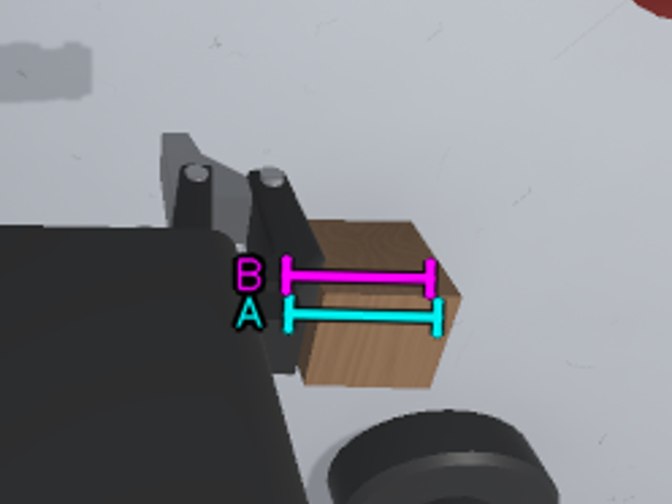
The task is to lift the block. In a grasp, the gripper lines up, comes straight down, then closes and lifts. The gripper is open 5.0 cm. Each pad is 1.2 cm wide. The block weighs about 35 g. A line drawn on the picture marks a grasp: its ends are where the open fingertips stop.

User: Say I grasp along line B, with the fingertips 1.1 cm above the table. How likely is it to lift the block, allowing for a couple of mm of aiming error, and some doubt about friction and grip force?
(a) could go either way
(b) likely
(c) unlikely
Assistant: b
